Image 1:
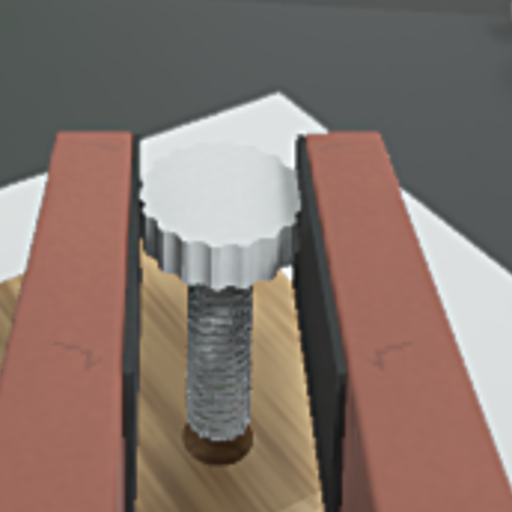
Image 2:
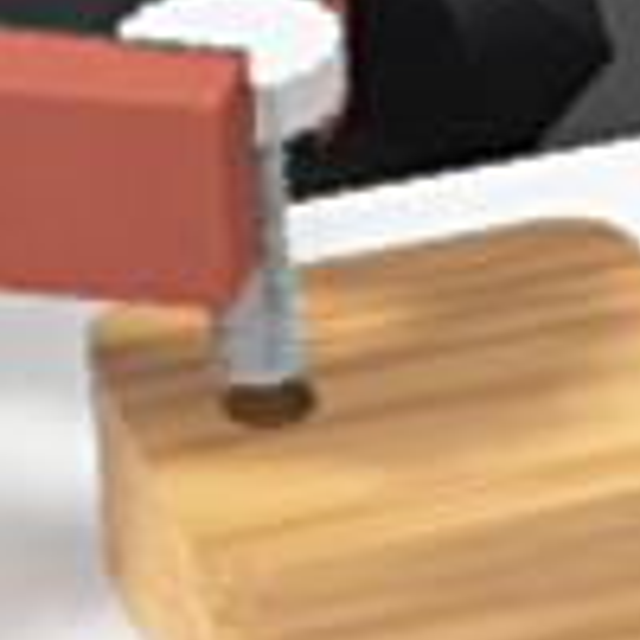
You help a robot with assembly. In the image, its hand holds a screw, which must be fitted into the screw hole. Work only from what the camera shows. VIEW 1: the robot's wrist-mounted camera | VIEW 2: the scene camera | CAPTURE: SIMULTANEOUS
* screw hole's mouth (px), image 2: [269, 402]
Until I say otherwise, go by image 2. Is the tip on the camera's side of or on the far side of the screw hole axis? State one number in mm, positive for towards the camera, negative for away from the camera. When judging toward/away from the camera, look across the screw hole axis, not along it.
-0.2
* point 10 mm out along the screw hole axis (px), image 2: [260, 273]
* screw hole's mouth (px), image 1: [217, 437]
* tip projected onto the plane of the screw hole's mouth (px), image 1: [217, 442]
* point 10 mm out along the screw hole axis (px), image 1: [219, 348]
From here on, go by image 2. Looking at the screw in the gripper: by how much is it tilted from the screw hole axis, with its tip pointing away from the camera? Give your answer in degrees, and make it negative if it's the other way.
0
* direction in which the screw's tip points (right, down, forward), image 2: [0.03, 0.86, 0.51]
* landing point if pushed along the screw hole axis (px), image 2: [260, 401]
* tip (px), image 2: [258, 363]
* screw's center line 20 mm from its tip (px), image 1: [221, 233]
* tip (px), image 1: [218, 416]
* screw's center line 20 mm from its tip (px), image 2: [232, 98]
